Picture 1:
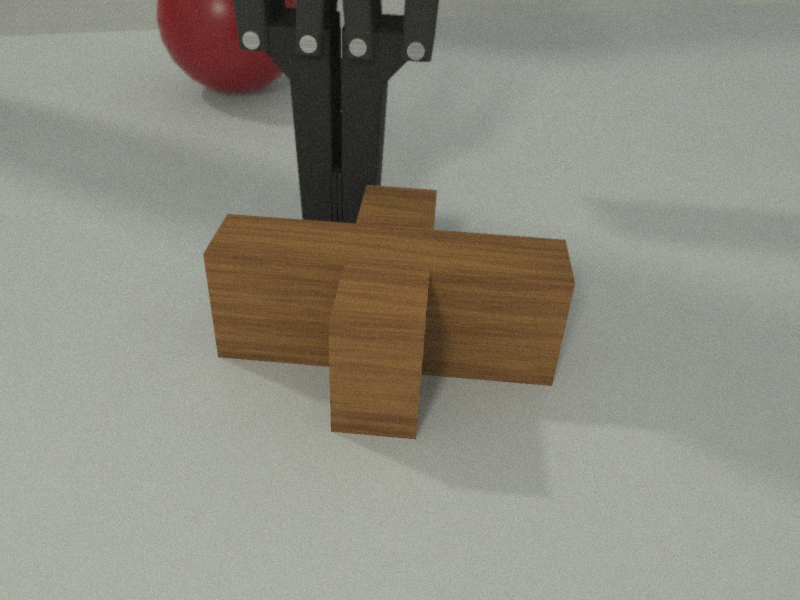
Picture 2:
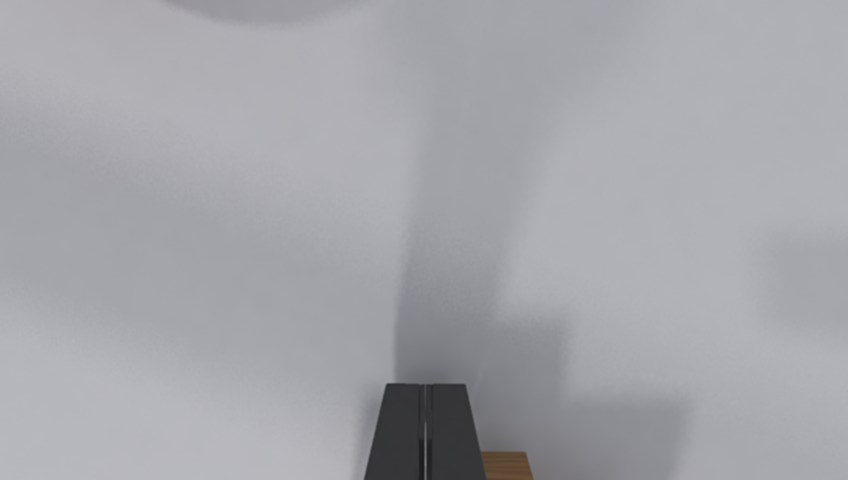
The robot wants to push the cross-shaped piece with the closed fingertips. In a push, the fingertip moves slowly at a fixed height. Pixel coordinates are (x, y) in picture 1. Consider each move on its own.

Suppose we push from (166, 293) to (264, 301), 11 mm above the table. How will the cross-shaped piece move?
It slides along with almost no turn.

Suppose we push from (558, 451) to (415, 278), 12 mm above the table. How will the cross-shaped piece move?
It slides, and turns counterclockwise by about 30° (seen from above).

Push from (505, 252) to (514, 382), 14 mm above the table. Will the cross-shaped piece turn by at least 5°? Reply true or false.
true

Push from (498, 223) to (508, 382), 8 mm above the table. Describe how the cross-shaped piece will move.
It slides, and turns clockwise by about 45° (seen from above).

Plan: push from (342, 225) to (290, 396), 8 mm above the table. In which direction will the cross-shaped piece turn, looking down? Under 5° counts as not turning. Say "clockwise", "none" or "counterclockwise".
counterclockwise

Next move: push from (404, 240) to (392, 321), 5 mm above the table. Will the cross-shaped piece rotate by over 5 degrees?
No

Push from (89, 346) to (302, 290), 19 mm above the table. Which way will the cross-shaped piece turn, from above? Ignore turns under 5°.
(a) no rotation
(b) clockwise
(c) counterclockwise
b

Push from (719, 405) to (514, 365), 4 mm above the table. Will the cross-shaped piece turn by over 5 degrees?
No.

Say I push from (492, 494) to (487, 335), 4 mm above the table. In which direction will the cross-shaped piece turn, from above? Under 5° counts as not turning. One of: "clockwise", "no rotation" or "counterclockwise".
counterclockwise

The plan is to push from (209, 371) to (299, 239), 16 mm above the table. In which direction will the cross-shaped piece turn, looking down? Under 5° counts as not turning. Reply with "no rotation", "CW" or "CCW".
CW

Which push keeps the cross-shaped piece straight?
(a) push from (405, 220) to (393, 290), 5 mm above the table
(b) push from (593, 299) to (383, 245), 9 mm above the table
(a)
